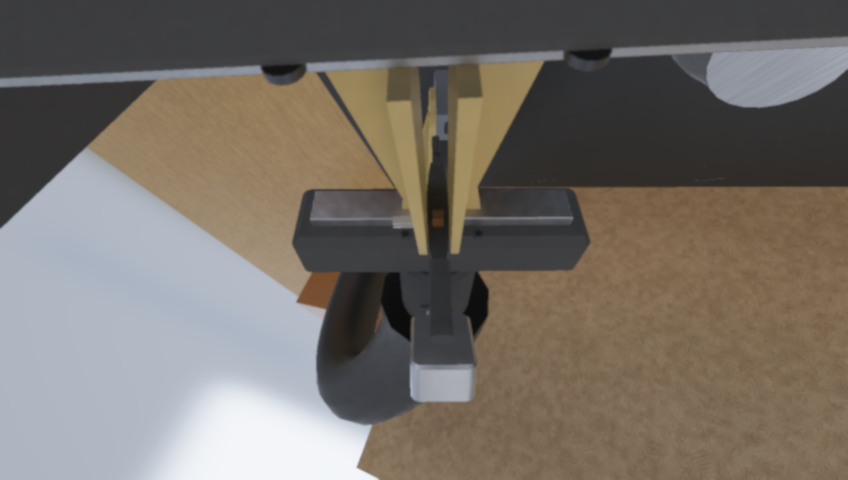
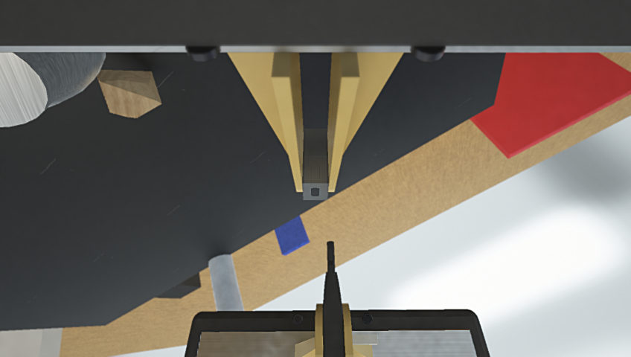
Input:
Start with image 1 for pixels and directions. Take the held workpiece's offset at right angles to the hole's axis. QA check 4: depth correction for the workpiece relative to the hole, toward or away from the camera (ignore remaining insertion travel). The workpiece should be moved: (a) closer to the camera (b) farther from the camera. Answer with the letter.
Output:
b

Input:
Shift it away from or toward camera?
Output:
Away

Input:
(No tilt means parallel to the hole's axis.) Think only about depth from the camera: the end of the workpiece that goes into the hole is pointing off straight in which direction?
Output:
Toward the camera

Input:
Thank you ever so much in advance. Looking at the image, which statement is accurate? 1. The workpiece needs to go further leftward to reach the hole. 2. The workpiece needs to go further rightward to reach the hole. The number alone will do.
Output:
2

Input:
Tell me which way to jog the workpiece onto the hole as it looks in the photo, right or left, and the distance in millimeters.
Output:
Right, 4.4 millimeters

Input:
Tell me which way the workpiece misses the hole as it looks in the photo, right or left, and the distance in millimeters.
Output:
Left, 4.4 millimeters
